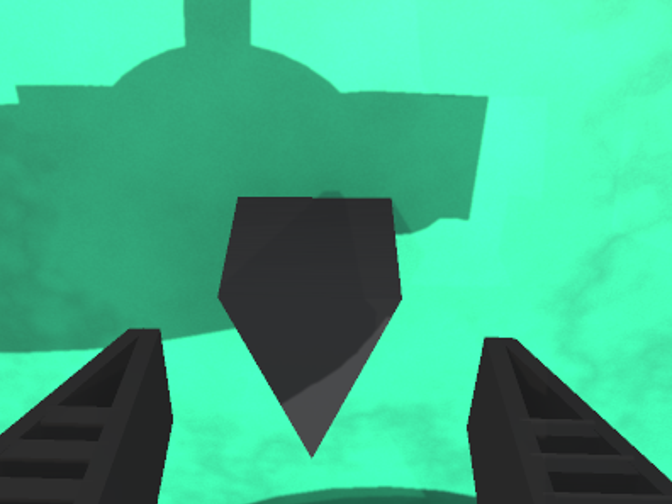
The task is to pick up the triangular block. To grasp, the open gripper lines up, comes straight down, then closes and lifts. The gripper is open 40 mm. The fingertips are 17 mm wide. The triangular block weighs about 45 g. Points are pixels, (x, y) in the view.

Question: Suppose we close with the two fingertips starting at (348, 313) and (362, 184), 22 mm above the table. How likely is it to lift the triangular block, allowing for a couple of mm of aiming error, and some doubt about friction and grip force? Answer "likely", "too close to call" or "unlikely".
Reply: unlikely
